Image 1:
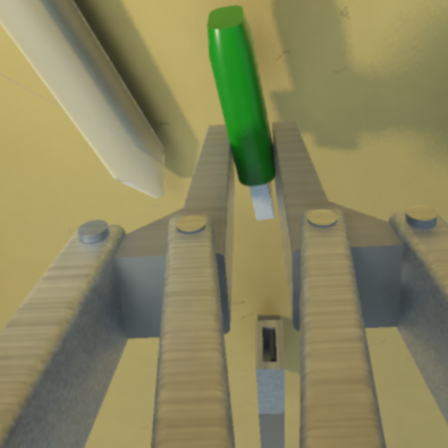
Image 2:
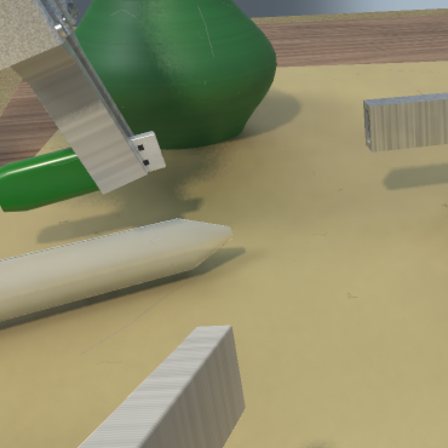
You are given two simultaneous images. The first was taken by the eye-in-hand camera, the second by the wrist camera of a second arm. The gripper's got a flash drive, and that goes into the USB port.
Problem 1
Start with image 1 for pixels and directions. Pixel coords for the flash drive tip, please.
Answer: (264, 203)
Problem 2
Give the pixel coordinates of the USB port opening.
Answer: (269, 343)
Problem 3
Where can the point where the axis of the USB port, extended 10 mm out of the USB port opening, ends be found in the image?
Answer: (268, 329)
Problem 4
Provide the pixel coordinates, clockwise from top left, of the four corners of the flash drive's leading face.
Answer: (255, 189), (272, 187), (274, 218), (256, 221)
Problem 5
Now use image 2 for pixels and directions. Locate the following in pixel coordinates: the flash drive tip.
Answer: (159, 148)
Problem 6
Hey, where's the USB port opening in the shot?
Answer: (367, 126)
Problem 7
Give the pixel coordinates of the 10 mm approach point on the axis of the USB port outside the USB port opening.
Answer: (340, 128)
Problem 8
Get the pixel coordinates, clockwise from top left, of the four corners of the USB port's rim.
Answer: (364, 108), (368, 111), (370, 144), (366, 140)
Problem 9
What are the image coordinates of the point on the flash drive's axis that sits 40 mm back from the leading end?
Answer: (33, 183)
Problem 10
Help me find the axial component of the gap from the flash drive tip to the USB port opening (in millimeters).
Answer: 72.4 mm
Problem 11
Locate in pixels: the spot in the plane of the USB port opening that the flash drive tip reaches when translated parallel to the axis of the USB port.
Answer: (367, 128)
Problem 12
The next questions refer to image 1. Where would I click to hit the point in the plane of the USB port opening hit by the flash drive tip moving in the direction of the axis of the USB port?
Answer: (269, 341)
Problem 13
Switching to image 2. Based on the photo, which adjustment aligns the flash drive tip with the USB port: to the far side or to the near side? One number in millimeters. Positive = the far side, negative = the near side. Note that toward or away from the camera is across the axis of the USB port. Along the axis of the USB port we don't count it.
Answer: -0.2
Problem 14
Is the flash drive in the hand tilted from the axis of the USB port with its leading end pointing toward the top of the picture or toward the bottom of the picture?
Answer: up
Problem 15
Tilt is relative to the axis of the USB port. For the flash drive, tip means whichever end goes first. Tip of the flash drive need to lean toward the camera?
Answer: Yes
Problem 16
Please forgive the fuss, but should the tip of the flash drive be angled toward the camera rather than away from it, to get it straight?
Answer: Yes
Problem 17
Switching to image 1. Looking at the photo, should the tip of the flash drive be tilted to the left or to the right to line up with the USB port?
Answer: To the left.
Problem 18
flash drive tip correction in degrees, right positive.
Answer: -8
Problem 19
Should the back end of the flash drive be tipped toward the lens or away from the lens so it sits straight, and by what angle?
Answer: Toward the lens, 8°
